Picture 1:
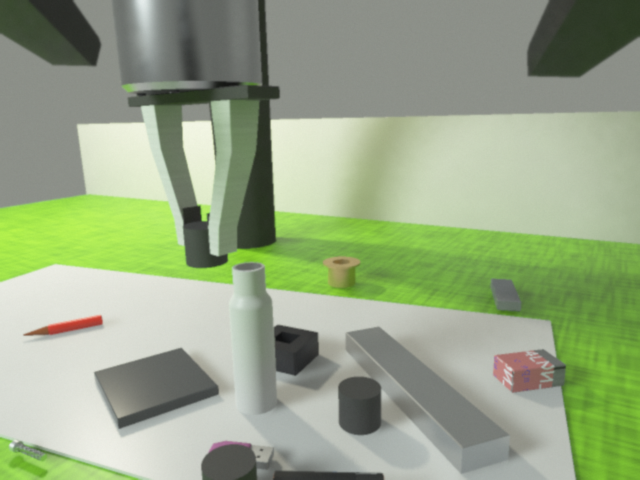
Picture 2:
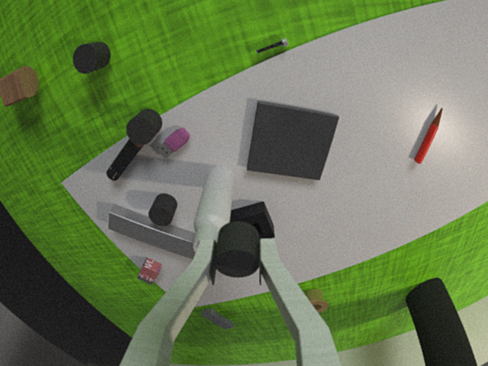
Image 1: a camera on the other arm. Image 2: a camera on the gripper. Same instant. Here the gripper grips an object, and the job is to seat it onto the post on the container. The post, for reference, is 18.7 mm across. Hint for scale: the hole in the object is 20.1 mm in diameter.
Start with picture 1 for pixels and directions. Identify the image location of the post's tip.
(248,266)
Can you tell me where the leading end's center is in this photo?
(207,262)
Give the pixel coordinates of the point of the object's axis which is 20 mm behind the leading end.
(204,229)
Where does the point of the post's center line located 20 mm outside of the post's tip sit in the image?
(246,232)
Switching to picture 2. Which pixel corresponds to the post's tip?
(206,249)
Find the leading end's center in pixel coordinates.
(238,235)
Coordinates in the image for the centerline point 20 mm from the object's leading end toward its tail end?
(236,261)
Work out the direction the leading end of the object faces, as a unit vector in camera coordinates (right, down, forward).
[0.05, -0.53, 0.84]
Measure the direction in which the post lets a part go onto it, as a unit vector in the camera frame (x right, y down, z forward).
[0.05, -0.53, 0.84]
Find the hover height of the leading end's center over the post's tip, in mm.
1.4 mm
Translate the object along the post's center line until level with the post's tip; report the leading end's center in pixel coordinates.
(238,234)
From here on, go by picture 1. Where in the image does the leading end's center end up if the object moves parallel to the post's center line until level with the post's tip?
(207,264)
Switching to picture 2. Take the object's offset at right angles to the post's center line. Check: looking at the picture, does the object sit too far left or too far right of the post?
Too far right
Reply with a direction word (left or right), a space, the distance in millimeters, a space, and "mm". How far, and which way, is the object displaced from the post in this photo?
right 18.5 mm
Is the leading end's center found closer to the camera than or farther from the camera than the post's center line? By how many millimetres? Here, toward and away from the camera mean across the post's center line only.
closer, 17.5 mm
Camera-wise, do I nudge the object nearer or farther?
farther
